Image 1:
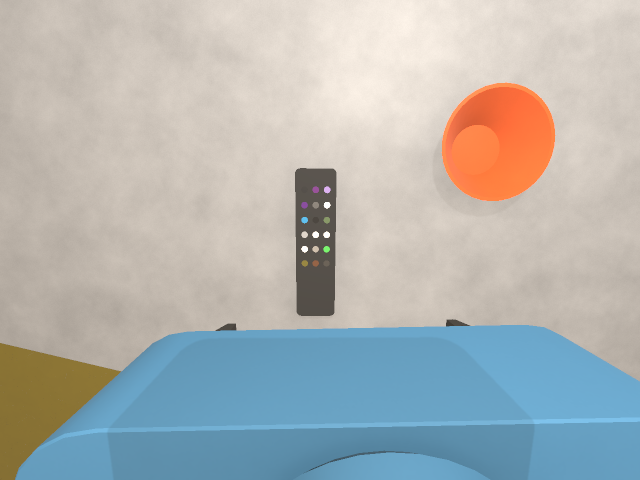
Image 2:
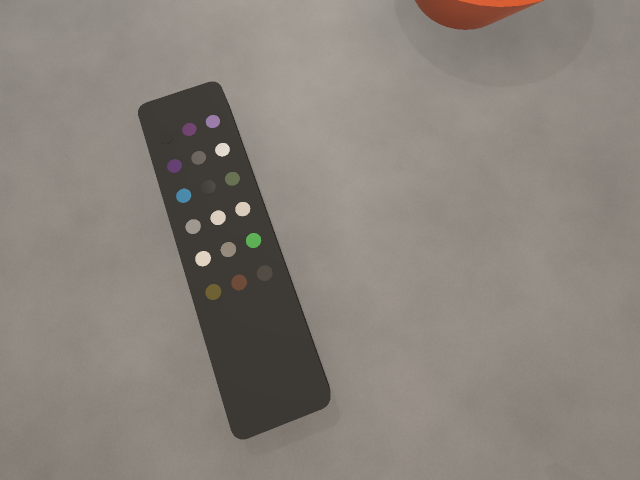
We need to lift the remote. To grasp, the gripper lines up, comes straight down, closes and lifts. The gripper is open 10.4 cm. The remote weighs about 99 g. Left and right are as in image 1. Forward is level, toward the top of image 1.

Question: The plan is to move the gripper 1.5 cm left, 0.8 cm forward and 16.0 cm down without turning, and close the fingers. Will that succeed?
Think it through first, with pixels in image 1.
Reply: Open fingertips: (266, 248) and (363, 246)
Their height above the table: 2.3 cm
Way in: clear.
Between the pads: nothing. They close 0.5 cm short of it.
Answer: No

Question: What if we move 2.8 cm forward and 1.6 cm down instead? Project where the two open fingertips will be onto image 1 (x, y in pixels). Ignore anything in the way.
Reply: (242, 266) and (436, 262)

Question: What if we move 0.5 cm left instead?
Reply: (226, 328) and (436, 324)

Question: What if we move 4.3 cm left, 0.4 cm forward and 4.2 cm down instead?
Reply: (188, 291) and (349, 287)

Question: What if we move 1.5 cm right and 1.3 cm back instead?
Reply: (266, 353) and (473, 349)
